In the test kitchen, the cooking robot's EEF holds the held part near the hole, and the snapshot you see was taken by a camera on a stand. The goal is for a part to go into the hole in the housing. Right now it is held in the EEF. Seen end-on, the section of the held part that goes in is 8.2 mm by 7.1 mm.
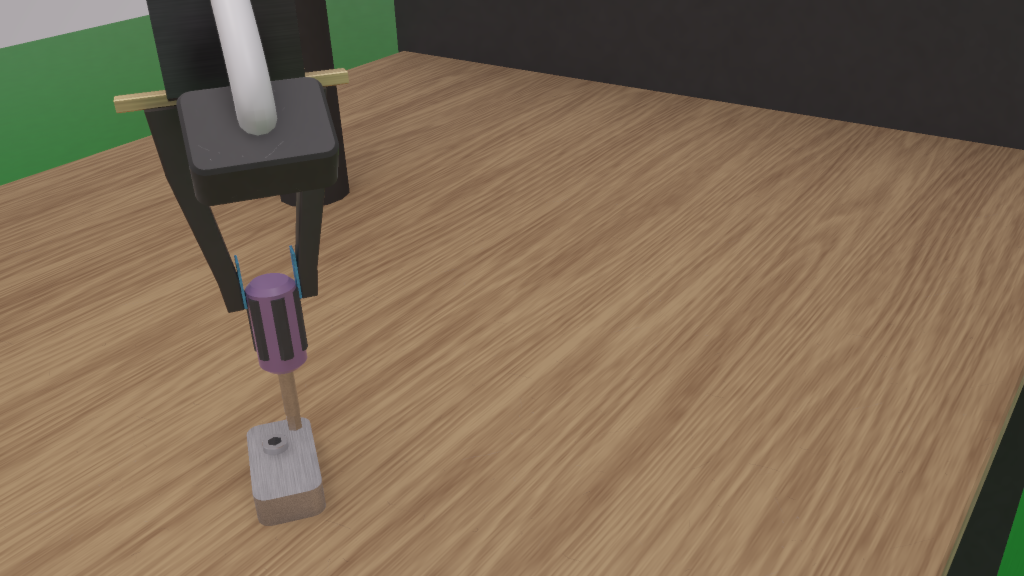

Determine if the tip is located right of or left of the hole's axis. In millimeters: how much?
12.4 mm right
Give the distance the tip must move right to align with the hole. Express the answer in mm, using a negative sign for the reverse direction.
-12.4
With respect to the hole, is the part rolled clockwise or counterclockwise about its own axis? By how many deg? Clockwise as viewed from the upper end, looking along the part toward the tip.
Unclear from this view: somewhere between 19.0 degrees clockwise and 8.0 degrees counterclockwise. I'd look again from closer, or from another side.
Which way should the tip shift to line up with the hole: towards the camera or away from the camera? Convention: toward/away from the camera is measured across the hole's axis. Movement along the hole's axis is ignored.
Away
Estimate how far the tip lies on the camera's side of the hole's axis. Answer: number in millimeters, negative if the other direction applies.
14.9
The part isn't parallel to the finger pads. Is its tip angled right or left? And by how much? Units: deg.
0.0 degrees
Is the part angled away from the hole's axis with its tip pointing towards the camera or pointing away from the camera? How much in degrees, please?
2.2 degrees towards
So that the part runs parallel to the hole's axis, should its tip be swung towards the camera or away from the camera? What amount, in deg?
2.2 degrees away
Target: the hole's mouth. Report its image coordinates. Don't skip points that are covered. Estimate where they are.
(274, 441)
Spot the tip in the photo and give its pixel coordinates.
(295, 427)
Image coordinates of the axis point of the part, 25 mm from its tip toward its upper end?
(288, 389)
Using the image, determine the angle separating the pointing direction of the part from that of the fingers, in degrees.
0.0
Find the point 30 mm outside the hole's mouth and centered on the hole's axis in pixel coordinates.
(266, 397)
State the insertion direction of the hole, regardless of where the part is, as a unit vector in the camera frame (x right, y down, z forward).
[0.03, 0.88, 0.48]
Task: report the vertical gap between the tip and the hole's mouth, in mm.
16.9
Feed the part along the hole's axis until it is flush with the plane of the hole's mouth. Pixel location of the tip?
(299, 451)
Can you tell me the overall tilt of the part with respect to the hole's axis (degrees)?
2.2
